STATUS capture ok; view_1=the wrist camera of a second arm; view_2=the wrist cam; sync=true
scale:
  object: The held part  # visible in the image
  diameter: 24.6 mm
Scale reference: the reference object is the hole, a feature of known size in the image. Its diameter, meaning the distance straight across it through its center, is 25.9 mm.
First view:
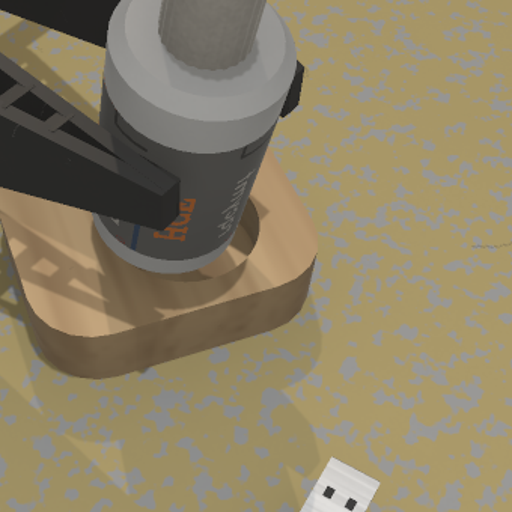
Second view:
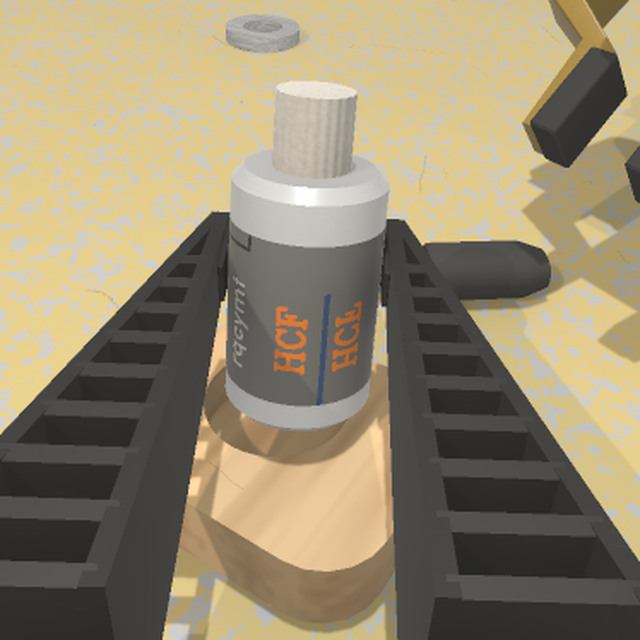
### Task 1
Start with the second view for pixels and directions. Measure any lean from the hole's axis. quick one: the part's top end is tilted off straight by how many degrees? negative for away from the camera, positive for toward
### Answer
-11°
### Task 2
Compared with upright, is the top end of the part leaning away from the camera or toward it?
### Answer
away
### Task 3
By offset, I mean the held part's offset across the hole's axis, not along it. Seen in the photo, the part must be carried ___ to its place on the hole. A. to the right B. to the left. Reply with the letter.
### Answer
B
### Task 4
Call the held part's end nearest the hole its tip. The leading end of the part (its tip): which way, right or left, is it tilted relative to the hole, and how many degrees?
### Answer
Left, 2°
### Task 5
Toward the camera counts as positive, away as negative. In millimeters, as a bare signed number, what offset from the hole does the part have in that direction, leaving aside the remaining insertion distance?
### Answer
2.2
